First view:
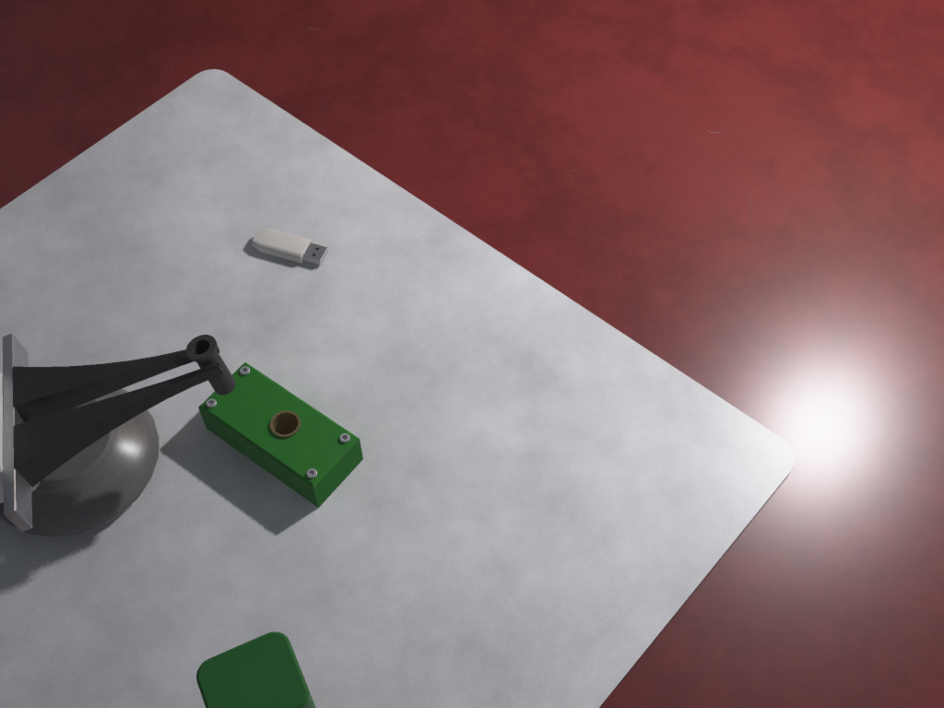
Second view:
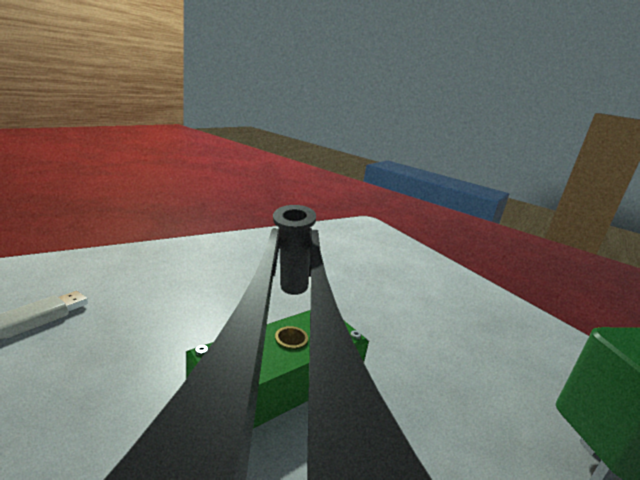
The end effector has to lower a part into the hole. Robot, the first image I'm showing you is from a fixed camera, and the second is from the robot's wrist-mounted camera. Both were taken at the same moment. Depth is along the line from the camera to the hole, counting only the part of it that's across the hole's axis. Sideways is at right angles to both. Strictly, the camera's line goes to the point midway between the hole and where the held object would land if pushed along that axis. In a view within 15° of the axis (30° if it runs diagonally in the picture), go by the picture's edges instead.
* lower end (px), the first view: [225, 386]
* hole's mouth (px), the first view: [285, 423]
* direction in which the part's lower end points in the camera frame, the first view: [0.20, 0.60, 0.77]
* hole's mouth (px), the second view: [291, 336]
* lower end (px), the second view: [294, 285]
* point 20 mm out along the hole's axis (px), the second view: [296, 303]
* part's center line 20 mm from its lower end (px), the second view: [294, 244]
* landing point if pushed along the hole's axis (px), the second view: [283, 369]
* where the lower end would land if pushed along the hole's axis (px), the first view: [240, 430]
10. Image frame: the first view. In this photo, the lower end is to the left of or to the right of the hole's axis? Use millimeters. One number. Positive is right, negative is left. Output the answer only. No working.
-24
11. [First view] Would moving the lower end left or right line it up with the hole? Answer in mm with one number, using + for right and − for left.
24
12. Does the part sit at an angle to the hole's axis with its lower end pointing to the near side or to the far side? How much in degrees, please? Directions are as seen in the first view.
7 degrees to the near side
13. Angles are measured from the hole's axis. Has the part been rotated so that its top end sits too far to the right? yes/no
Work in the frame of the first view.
no
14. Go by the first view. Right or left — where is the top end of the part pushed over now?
It is pushed over to the left.
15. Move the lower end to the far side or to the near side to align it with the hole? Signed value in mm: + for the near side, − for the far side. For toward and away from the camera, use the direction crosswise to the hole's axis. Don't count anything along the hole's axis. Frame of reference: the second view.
-24
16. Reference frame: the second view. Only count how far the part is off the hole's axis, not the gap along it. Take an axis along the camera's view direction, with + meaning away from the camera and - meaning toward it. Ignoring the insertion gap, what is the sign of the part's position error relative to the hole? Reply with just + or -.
-
